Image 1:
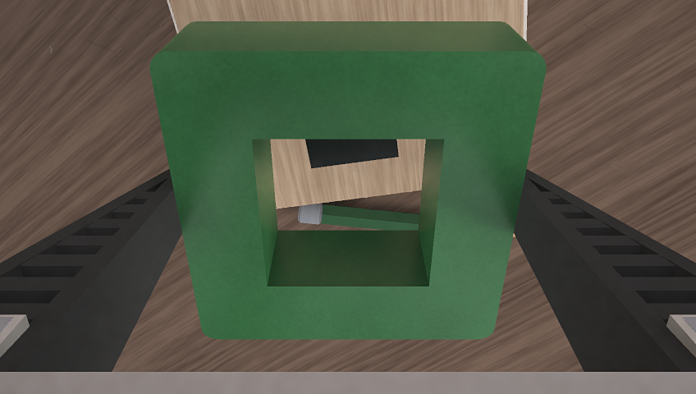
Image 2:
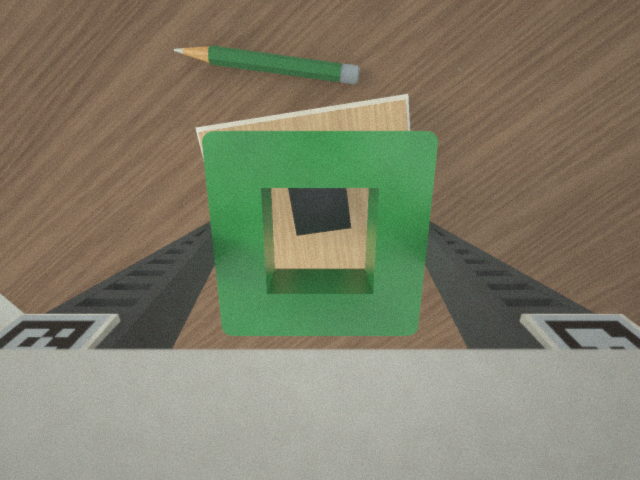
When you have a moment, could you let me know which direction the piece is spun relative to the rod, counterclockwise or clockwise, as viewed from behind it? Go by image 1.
Clockwise

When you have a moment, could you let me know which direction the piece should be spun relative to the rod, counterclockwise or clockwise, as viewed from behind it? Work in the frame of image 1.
Counterclockwise

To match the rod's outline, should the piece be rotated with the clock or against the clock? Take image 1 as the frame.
against

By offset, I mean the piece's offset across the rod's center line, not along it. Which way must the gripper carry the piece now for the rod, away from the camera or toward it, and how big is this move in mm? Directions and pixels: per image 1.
Away from the camera, 1 mm.

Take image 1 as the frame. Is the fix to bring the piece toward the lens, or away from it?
Away from the lens, 1 mm.
